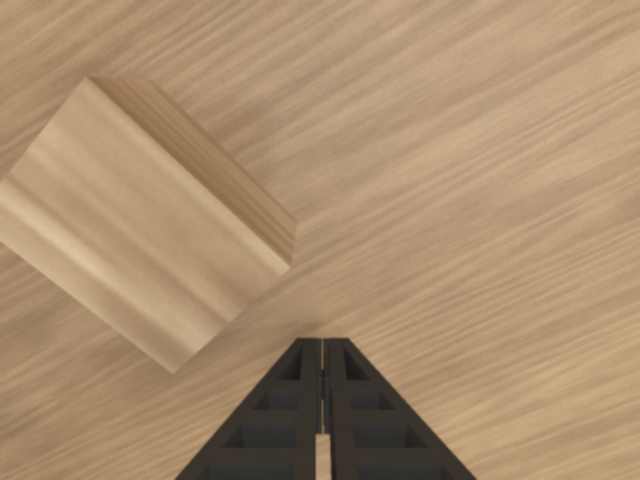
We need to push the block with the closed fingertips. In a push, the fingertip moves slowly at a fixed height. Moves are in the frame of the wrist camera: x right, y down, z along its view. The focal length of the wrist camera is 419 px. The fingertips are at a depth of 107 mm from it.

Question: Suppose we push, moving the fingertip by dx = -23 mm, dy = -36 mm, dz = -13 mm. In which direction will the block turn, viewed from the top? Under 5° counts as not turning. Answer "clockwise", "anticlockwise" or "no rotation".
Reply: anticlockwise
